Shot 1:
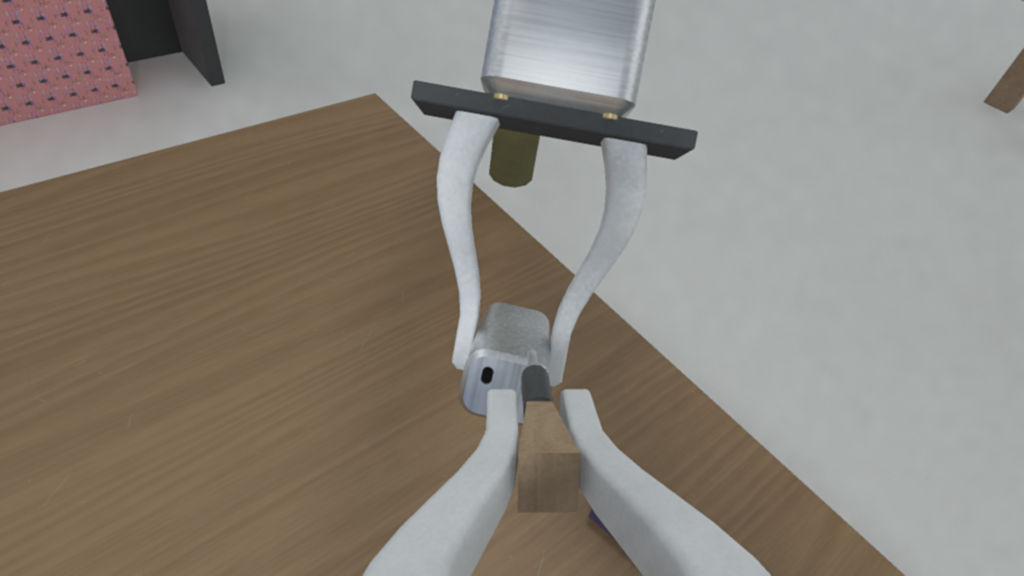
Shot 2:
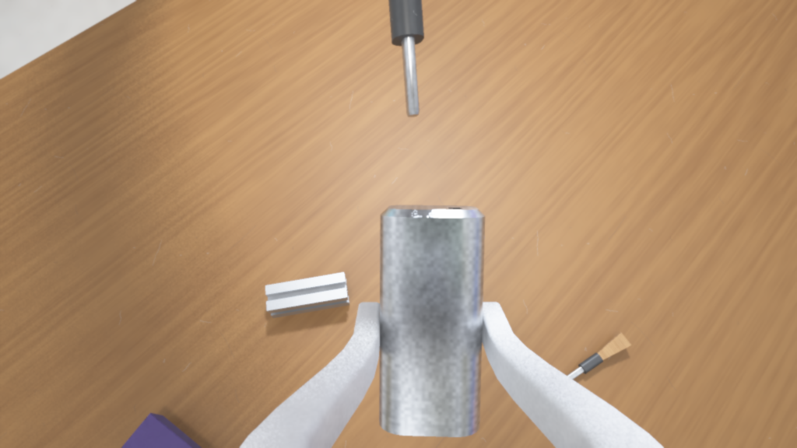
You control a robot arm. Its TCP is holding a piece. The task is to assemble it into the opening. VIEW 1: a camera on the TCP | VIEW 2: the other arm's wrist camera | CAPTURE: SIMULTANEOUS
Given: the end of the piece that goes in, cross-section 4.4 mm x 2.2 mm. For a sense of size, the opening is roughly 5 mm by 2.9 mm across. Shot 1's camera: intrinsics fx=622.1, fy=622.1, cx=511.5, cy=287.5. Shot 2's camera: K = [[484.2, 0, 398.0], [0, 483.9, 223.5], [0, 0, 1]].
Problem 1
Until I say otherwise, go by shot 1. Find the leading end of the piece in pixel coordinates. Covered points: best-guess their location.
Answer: (531, 356)
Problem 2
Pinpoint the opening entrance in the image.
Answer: (487, 375)
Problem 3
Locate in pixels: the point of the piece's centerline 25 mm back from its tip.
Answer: (537, 400)
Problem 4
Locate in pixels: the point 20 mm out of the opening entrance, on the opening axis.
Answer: (479, 404)
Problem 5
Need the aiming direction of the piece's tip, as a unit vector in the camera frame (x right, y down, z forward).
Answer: [-0.02, -0.27, 0.96]
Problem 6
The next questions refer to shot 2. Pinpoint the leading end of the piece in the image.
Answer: (413, 115)
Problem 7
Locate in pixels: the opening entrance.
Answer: (455, 208)
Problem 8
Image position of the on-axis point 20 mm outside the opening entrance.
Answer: (456, 123)
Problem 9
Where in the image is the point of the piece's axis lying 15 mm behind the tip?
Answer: (407, 40)
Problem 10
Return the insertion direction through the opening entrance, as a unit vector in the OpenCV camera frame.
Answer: [-0.01, 1.00, 0.10]
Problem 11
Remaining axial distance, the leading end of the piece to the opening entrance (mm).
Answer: 19.7 mm
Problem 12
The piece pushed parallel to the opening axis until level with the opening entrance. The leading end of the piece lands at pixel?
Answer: (412, 212)
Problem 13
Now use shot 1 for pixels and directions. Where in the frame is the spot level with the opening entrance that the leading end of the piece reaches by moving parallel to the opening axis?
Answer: (533, 332)
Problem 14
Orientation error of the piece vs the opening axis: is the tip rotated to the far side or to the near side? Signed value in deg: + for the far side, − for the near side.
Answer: -1.0
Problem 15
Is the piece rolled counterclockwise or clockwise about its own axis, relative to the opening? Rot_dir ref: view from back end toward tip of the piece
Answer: Counterclockwise
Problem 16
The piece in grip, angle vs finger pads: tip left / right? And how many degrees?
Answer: 0.0°
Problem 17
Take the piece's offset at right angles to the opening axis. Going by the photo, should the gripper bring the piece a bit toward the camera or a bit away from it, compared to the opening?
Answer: A bit away from the camera, 15.3 mm.
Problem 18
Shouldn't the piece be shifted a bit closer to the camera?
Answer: No
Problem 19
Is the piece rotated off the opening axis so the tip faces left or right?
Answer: Left
